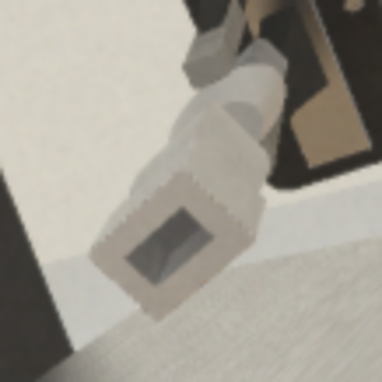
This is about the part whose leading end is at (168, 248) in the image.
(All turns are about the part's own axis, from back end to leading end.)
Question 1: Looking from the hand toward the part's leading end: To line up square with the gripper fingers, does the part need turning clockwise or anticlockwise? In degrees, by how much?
anticlockwise, 23°

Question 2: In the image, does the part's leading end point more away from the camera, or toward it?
toward

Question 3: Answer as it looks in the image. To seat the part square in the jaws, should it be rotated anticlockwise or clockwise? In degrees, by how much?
clockwise, 23°

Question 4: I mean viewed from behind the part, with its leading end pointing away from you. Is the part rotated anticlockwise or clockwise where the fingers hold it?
clockwise

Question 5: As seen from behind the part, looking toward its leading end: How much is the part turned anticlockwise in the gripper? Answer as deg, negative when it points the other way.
-23
